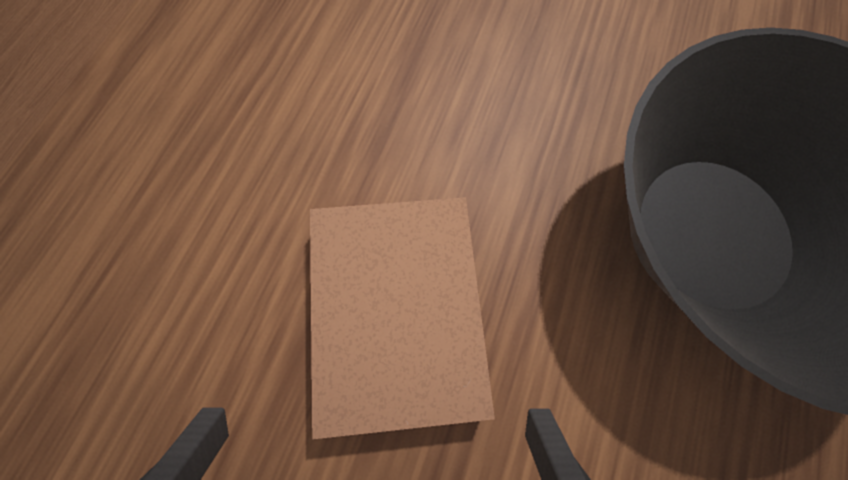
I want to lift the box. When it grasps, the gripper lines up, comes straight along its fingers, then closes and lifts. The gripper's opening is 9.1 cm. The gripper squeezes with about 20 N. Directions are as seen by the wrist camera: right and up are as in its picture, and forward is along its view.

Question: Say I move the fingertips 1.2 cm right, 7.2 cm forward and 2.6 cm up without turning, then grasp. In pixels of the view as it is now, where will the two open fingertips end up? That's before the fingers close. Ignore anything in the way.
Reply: (331, 297) and (508, 299)

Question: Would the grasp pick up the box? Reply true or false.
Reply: false

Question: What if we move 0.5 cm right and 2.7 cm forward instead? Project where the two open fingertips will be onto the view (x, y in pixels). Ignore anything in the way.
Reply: (281, 384) and (518, 385)

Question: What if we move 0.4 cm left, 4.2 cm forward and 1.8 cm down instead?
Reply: (275, 411) and (488, 412)

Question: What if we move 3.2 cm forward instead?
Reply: (274, 378) and (502, 380)

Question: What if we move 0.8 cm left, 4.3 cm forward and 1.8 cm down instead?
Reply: (265, 411) and (477, 411)

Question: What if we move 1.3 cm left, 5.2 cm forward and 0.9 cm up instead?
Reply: (264, 341) and (463, 343)

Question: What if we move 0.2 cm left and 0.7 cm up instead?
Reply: (220, 400) and (518, 401)
